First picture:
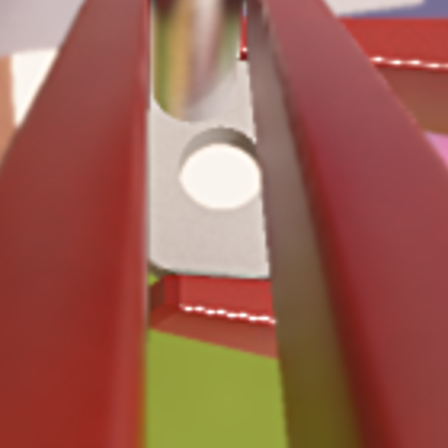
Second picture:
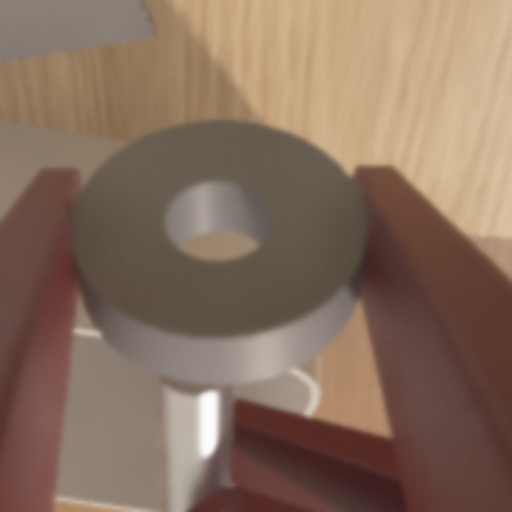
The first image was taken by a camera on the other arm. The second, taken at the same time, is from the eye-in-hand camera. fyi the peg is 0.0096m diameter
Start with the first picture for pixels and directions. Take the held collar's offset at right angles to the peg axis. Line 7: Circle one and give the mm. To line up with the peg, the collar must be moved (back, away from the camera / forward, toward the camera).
Back, away from the camera, 2 mm
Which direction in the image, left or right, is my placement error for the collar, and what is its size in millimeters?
Right, 4 mm
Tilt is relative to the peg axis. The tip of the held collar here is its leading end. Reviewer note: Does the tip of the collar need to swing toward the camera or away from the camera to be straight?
The tip needs to swing 2.3° away from the camera.
